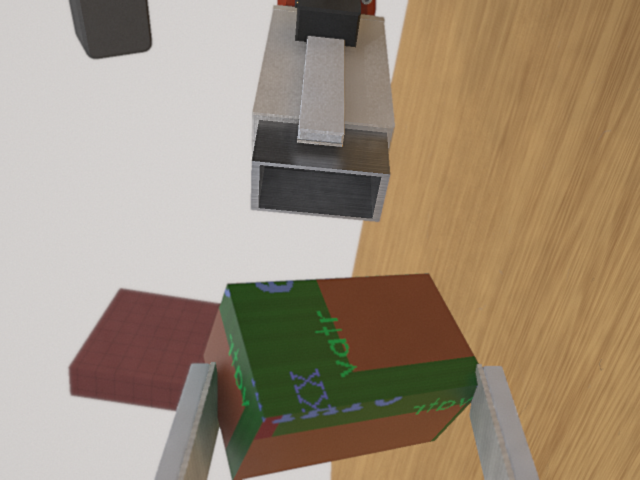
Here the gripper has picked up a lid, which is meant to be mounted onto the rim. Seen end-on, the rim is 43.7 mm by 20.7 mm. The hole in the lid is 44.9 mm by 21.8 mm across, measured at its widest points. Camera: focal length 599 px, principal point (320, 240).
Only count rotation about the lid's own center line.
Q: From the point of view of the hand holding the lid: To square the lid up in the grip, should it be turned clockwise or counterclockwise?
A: Counterclockwise
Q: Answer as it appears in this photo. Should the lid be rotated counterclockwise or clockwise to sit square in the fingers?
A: Counterclockwise
